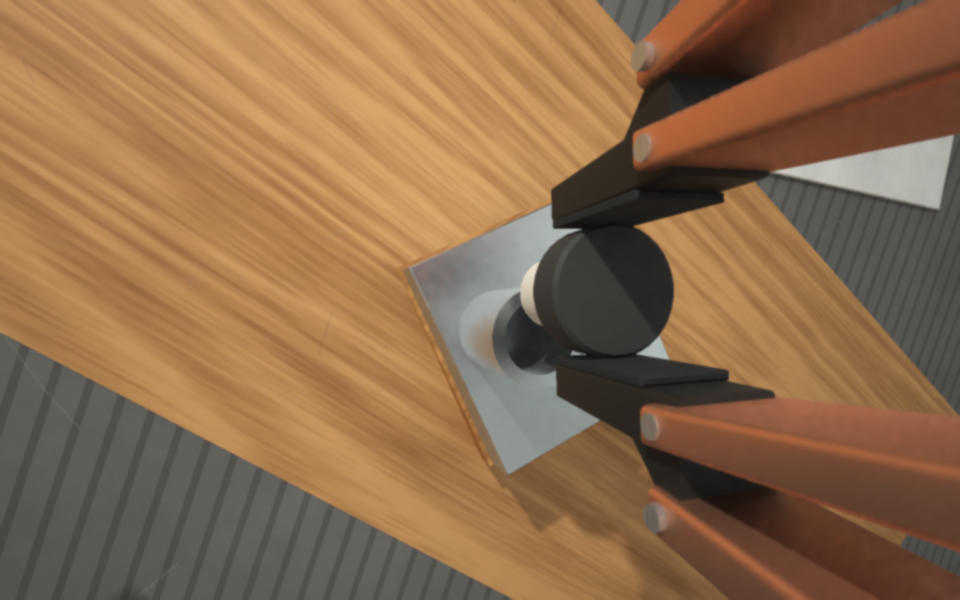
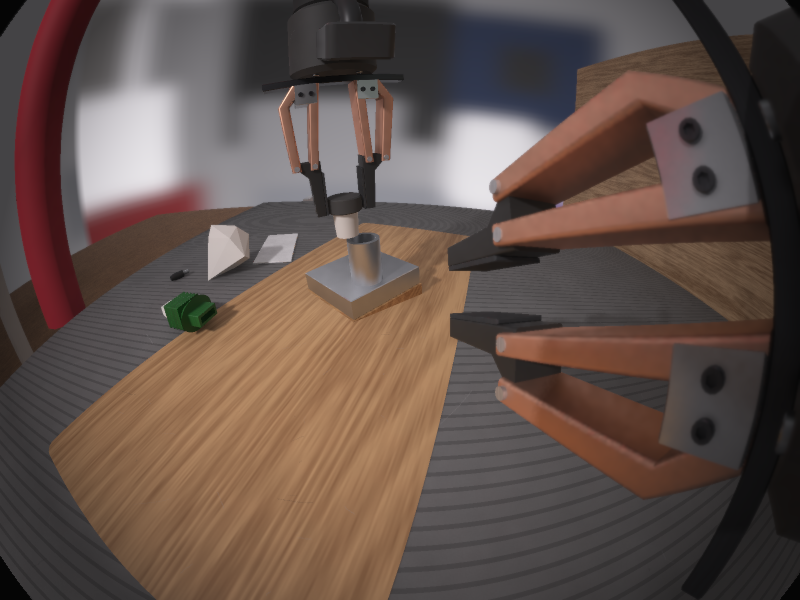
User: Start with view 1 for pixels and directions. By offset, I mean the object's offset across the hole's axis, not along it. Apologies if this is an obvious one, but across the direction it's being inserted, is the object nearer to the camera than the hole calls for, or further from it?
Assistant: further
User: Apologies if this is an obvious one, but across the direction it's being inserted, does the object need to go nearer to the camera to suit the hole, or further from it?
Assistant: nearer
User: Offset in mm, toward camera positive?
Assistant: -0.6 mm
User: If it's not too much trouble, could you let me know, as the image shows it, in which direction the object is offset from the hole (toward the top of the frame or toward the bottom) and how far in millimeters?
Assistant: Toward the top of the frame, 13.7 mm
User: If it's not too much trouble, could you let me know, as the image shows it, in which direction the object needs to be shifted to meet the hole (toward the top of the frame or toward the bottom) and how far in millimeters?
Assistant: Toward the bottom of the frame, 13.7 mm
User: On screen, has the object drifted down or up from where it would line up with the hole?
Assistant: Up
